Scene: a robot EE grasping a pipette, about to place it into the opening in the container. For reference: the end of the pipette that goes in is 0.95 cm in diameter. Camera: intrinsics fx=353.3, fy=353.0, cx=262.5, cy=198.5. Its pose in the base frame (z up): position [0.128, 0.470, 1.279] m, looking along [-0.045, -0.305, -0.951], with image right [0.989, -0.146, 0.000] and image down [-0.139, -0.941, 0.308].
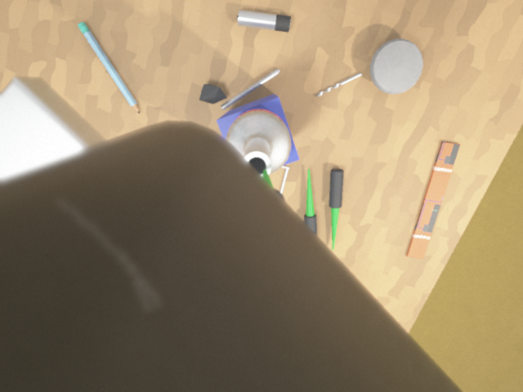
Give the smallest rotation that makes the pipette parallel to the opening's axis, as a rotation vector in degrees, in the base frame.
[-1, 0, 0]
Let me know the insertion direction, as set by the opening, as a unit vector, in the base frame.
[0.00, 0.00, -1.00]
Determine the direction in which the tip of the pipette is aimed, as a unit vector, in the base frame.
[-0.01, 0.01, -1.00]
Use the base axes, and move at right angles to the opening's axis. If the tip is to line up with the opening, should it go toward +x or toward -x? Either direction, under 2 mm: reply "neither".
-x
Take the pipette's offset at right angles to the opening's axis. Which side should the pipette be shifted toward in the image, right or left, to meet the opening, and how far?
Left, 4.7 mm
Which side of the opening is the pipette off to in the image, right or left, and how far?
Right, 4.7 mm
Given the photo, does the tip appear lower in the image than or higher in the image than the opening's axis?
Lower
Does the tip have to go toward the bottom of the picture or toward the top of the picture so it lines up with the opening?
Up
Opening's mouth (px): (256, 166)
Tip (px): (265, 171)
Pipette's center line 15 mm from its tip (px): (265, 178)
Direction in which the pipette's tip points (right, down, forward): [-0.01, -0.32, 0.95]
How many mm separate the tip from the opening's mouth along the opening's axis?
Unclear from nearly end-on: probably 0 to 11 mm. A look from the side would help.
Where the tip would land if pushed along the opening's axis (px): (265, 169)
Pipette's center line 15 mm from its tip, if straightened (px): (265, 178)
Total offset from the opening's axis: 5.1 mm
